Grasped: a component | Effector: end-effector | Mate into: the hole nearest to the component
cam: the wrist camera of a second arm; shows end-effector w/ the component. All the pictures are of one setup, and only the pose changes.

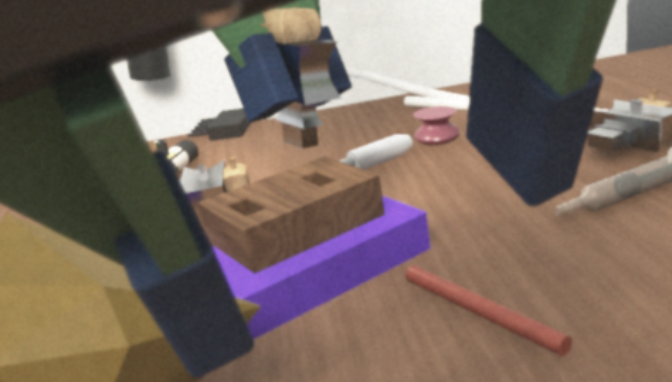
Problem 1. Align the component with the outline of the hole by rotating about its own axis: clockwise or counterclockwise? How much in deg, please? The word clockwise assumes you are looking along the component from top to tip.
0.2 deg counterclockwise
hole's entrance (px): [318, 178]
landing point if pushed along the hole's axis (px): [306, 173]
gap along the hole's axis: 12.0 mm

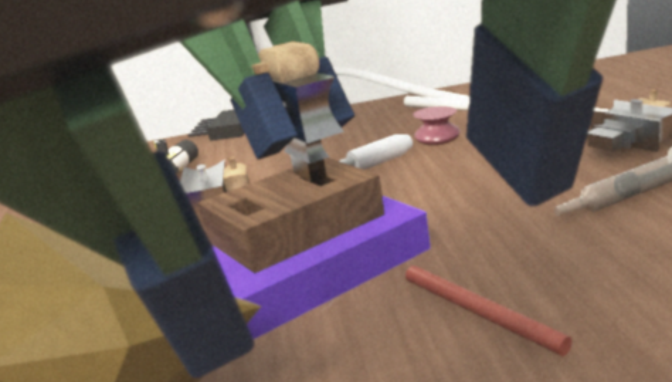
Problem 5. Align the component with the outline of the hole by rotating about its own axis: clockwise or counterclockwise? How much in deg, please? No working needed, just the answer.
4.0 deg counterclockwise
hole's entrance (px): [318, 178]
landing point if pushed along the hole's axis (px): [310, 175]
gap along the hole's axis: 0.2 mm
